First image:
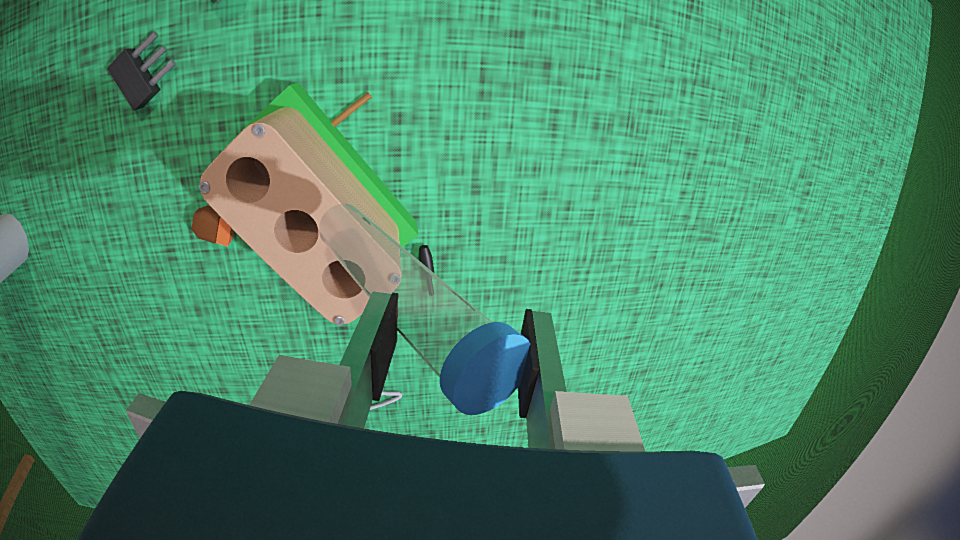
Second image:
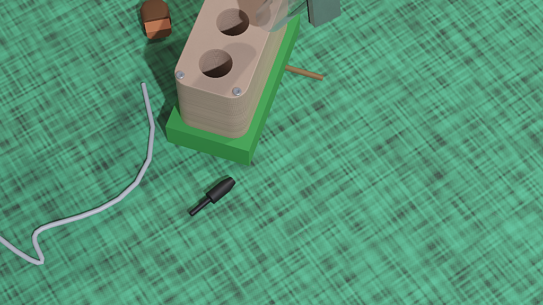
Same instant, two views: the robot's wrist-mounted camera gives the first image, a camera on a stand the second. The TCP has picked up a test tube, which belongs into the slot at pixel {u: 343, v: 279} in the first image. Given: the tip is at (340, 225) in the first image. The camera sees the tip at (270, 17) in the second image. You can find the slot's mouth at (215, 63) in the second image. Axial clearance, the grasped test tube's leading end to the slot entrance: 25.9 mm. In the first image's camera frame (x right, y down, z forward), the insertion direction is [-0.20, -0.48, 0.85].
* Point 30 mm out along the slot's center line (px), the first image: (338, 312)
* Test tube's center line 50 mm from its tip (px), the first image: (393, 279)
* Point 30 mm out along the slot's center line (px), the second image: (213, 37)
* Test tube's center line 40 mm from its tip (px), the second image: (285, 3)
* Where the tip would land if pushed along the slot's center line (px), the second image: (269, 39)
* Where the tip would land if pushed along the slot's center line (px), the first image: (346, 204)

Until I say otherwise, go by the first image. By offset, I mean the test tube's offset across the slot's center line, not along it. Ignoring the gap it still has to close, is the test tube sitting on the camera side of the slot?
Yes

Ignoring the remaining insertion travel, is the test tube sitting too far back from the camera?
No.

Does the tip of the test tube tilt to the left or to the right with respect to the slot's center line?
Left

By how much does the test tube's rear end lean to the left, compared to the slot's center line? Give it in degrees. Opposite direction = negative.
-24.4
